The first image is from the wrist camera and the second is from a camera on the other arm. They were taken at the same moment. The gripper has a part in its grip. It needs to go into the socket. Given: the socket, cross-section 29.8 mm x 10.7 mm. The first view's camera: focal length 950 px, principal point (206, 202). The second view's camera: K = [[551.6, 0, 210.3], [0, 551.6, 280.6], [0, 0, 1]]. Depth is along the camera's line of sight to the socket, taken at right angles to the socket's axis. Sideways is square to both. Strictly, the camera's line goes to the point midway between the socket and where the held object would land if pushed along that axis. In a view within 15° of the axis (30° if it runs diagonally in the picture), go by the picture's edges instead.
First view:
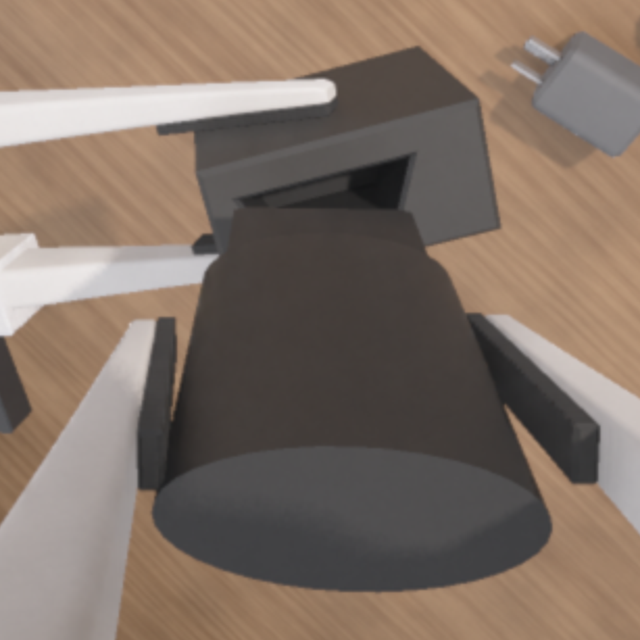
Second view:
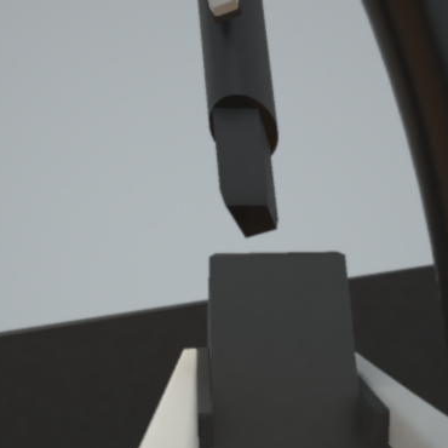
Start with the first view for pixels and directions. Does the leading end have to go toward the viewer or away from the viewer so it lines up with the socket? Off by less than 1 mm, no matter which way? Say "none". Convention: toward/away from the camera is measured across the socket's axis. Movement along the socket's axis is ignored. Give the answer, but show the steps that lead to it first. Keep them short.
The first view: leading end at (320, 232), socket at (331, 208)
The second view: leading end at (254, 220), socket at (264, 285)
Let g be the gap along the axis, d the offset away from the first view's camera, and s the offset to the right in the first view
s ≈ -3.0 mm
In the first view it looks 2.9 mm out along the axis: 0.38 g + 0.92 d + 0.02 s = 2.9
In the second view it looks 13.9 mm out along the axis: 0.96 g - 0.07 d - 0.28 s = 13.9
Solving: g = 13.4 mm, d = -2.3 mm
Answer: away
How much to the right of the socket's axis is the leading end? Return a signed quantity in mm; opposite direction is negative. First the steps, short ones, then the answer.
Leading end at (320, 232), socket at (331, 208)
Gap along the axis ≈ 13.5 mm
Pushed straight in, it lands at (310, 202)
Its miss has a component of 17.5 px to the left
Scale that way ≈ 5.9 px/mm
Offset = 17.5 / 5.9 = 3.0 mm
Answer: -3.0
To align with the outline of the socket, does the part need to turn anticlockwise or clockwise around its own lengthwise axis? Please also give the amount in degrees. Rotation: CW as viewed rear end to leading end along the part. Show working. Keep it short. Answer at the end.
Across its leading end, its midline runs from (248, 231) to (394, 233)
Matched to the socket, that would run from (250, 247) to (393, 216)
So it's rolled about 14° clockwise
Answer: anticlockwise, 14 degrees
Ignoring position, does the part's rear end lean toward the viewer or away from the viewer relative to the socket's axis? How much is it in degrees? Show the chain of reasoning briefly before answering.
Leading end at (320, 232)
50 mm back along its center line: (336, 391)
If it were straight, that would be at (380, 407)
The difference has a component of 28.5 px toward the viewer
At about 7.99 px/mm, that's 28.5 / 7.99 = 3.6 mm
Its rear end leans asin(3.6 / 50) = 4° that way, so its leading end points away from the viewer
Answer: toward, 4 degrees
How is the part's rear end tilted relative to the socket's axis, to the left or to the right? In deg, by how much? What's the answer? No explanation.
left, 4 degrees
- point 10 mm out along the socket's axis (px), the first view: (340, 230)
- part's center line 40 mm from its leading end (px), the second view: (236, 56)
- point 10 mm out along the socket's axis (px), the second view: (262, 241)
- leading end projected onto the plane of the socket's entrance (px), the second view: (257, 280)
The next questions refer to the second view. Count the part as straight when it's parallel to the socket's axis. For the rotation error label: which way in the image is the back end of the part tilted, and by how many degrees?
Left, 3°
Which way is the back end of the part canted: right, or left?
It's canted left.
